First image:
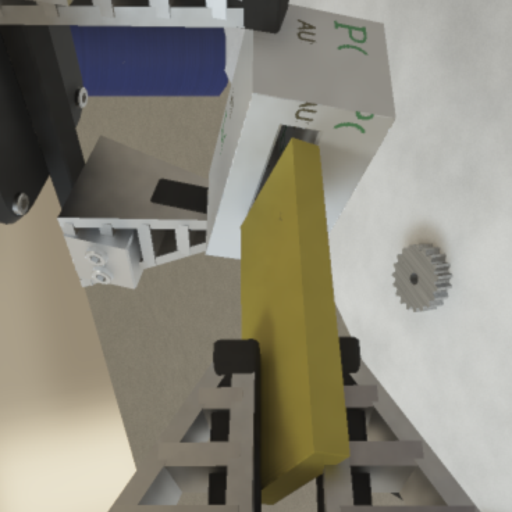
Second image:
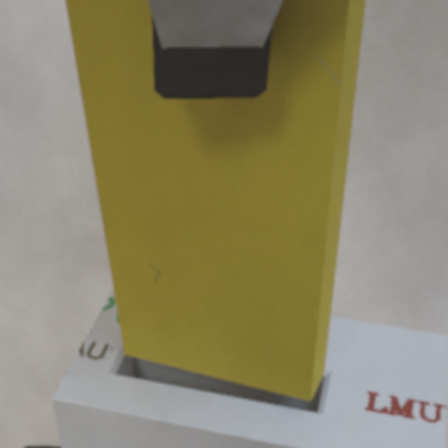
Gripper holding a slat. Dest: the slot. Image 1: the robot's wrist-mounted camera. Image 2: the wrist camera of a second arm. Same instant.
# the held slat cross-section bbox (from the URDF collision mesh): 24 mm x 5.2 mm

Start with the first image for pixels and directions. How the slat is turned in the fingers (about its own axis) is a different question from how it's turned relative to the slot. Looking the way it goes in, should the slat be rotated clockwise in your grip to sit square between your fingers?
No
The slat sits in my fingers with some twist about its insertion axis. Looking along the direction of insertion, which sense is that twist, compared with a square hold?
Clockwise
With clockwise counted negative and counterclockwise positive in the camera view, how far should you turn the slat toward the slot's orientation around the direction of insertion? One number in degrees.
+9°
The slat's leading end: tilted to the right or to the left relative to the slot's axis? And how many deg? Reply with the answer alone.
1° left
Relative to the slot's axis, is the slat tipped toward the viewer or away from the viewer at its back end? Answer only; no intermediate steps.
Toward
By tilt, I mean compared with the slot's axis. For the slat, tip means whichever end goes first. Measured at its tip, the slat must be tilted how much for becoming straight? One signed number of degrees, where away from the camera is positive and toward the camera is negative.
-4°
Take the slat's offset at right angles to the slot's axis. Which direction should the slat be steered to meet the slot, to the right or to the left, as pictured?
It should be steered to the right.
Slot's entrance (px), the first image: (280, 180)
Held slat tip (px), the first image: (276, 188)
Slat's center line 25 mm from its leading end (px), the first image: (282, 298)
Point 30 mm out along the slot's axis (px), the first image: (283, 318)
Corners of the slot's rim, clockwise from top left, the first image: (282, 127), (319, 133), (279, 223), (248, 219)
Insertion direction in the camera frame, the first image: [0.02, -0.90, 0.43]
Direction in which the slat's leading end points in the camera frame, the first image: [0.00, -0.87, 0.49]
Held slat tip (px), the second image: (221, 364)
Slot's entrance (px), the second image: (220, 371)
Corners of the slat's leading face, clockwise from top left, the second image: (143, 331), (324, 373), (310, 402), (124, 355)
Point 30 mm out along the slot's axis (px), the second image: (232, 128)
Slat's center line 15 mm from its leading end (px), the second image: (217, 255)
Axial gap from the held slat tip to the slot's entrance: 2 mm
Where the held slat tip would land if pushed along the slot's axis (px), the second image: (221, 375)
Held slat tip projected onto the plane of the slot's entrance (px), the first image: (276, 180)
